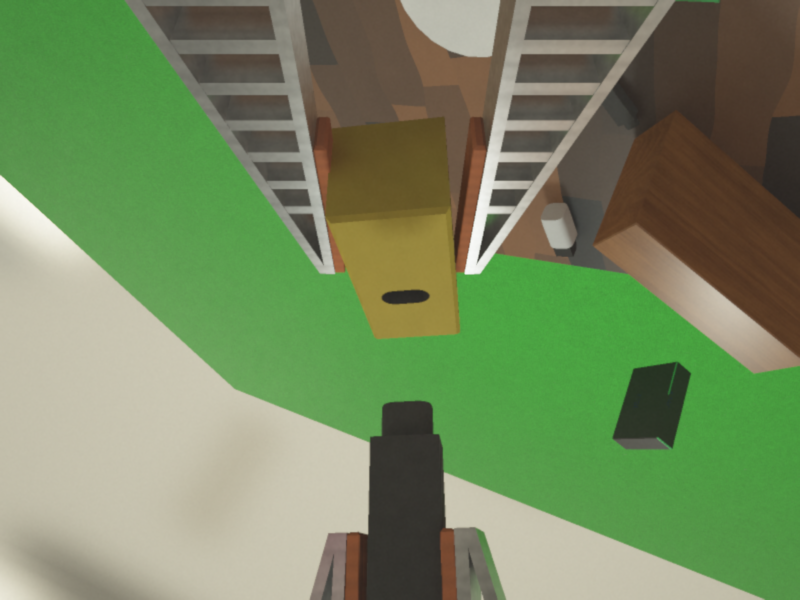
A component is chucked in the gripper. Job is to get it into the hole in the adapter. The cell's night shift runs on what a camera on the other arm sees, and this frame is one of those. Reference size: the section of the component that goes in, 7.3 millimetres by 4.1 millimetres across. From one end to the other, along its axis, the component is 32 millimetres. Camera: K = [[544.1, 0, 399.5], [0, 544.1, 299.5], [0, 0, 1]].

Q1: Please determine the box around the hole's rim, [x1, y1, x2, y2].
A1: [381, 289, 429, 304]
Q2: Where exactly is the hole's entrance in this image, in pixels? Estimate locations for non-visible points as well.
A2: (405, 297)
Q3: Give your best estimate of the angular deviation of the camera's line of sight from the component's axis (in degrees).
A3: 73°
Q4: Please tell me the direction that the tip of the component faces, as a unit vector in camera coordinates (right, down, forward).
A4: [-0.01, -0.88, 0.47]
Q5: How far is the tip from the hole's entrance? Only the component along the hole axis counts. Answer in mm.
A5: 17.6 mm
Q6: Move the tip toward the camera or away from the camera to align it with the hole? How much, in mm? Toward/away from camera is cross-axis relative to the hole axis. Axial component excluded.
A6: toward, 0.1 mm
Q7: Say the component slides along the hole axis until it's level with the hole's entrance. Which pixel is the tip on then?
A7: (405, 297)
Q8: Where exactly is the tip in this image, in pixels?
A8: (407, 405)
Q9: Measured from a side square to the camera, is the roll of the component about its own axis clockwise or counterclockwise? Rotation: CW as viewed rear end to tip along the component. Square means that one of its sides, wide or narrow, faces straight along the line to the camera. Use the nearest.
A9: counterclockwise
